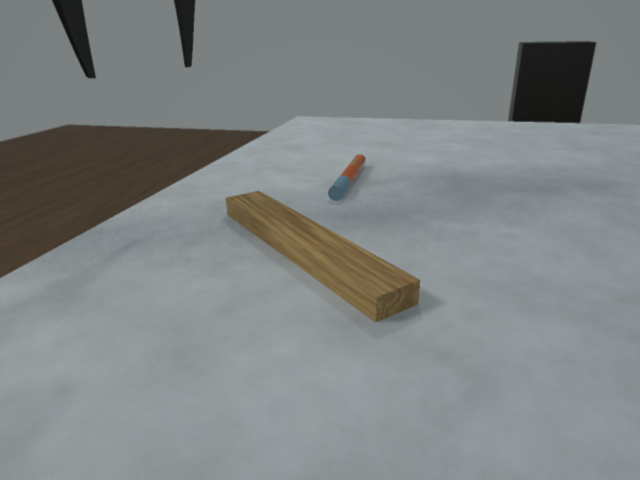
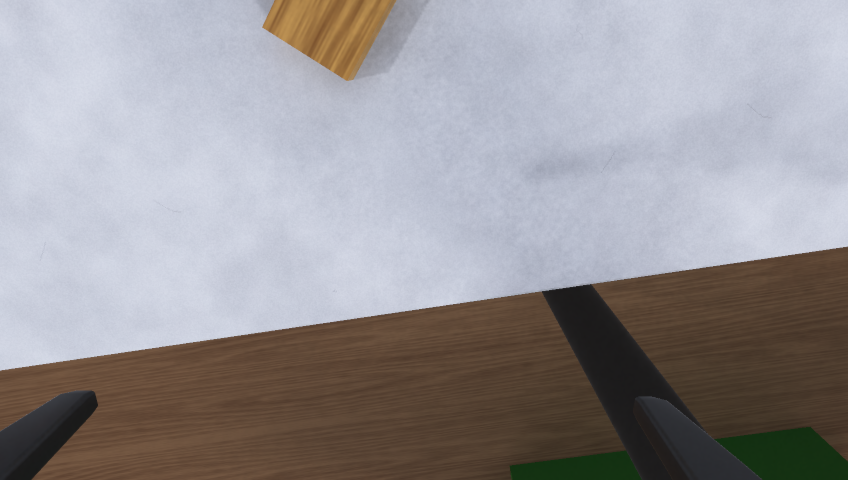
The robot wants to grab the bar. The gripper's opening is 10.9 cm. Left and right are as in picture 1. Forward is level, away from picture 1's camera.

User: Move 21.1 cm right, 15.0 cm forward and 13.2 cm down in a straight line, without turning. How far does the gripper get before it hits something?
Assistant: About 27.6 cm
